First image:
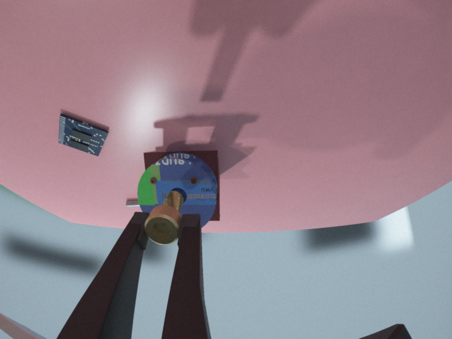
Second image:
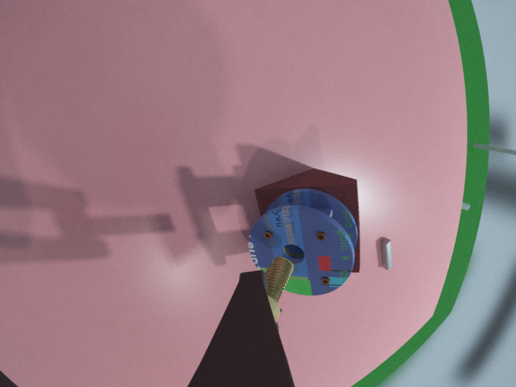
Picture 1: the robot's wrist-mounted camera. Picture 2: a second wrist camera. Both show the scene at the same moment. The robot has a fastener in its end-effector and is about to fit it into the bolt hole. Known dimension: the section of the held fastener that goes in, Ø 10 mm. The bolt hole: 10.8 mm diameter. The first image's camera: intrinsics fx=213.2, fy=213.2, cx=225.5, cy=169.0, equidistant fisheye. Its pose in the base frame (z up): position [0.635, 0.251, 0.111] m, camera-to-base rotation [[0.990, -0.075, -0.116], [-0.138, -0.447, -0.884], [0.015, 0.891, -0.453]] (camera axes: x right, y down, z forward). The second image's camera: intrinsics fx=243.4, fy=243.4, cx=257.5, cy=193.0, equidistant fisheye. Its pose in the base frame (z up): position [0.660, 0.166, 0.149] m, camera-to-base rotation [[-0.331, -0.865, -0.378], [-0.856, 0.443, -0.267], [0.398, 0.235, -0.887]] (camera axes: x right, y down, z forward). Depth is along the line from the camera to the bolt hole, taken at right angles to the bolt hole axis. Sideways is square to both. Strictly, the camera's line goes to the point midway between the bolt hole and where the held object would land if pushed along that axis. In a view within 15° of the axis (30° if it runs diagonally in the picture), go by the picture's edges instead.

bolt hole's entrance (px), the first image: [178, 196]
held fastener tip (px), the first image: [174, 198]
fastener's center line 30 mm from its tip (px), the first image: [163, 225]
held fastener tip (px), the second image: [283, 265]
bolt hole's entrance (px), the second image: [293, 254]
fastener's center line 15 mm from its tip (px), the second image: [270, 288]
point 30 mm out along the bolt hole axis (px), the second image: [267, 302]
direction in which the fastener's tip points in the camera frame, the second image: [0.40, -0.35, 0.84]
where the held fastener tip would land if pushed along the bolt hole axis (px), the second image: [289, 253]
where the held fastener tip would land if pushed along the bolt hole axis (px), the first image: [178, 193]
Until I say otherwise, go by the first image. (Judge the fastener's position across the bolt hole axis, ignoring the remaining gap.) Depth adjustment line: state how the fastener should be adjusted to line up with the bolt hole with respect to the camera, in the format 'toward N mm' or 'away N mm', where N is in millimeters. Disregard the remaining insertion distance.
away 1.7 mm
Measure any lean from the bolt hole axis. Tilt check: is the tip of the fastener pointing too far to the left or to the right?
left
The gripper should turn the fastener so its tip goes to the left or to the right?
So the tip goes to the right.
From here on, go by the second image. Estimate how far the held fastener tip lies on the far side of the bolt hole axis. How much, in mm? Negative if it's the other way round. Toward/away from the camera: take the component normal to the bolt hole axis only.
0.7
